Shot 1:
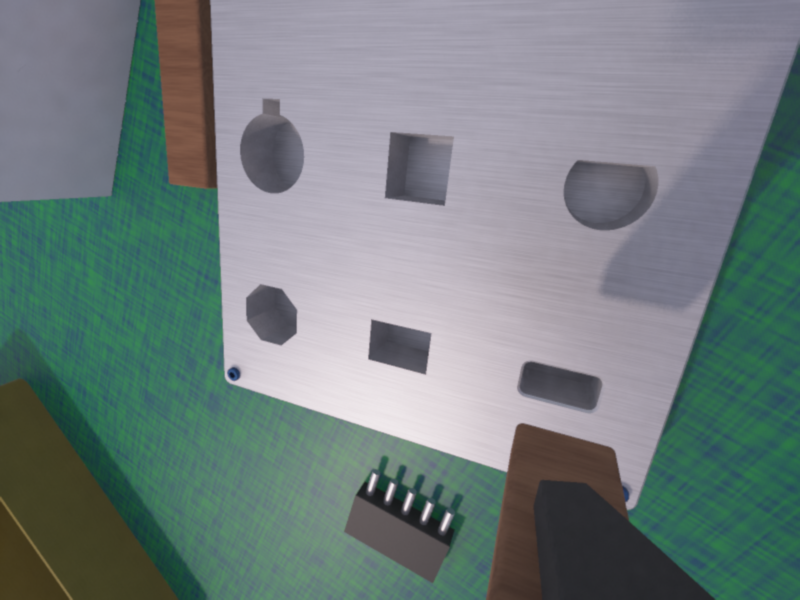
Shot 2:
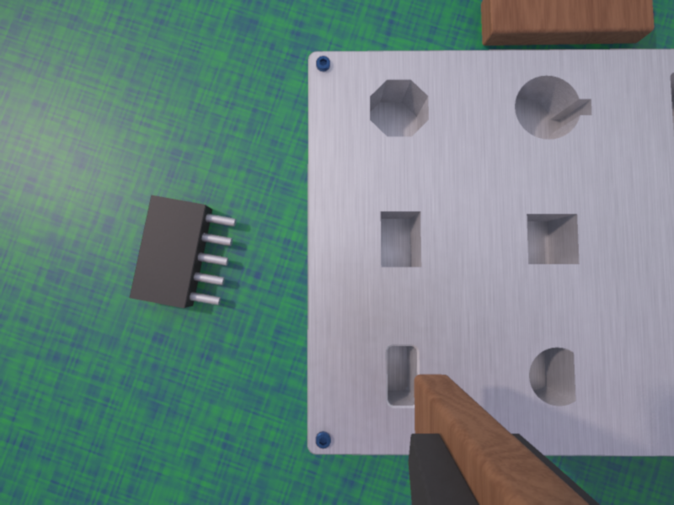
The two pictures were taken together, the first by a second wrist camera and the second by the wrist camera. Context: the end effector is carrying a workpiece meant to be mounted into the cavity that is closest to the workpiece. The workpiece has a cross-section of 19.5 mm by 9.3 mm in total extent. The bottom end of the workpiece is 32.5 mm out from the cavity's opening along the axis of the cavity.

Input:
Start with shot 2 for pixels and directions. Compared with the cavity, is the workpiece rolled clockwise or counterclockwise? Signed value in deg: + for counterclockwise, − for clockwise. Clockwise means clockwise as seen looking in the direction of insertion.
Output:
0
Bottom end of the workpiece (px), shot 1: [560, 451]
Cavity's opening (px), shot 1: [559, 386]
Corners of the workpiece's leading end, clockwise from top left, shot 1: [517, 420], [617, 447], [605, 484], [509, 455]
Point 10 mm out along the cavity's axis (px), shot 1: [559, 403]
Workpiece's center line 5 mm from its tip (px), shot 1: [560, 466]
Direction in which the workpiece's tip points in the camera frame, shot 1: [0.36, -0.29, 0.89]
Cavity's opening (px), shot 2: [402, 376]
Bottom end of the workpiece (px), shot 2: [432, 412]
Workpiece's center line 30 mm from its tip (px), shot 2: [479, 478]
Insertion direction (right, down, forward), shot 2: [0.01, 0.06, 1.00]
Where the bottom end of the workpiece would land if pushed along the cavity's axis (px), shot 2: [405, 376]
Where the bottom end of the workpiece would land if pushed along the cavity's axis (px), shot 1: [560, 383]
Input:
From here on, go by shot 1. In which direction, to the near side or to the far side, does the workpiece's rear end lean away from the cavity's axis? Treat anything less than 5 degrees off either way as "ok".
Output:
ok
